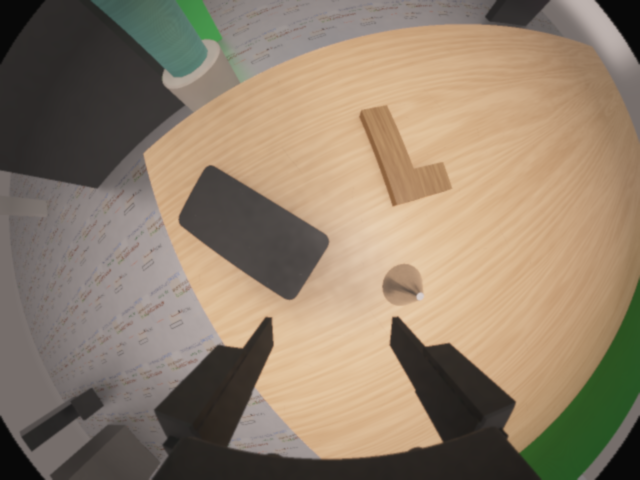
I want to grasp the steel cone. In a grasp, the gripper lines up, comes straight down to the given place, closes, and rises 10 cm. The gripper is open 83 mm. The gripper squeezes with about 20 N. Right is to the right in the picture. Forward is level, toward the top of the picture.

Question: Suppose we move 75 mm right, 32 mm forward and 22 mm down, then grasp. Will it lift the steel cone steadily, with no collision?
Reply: No.
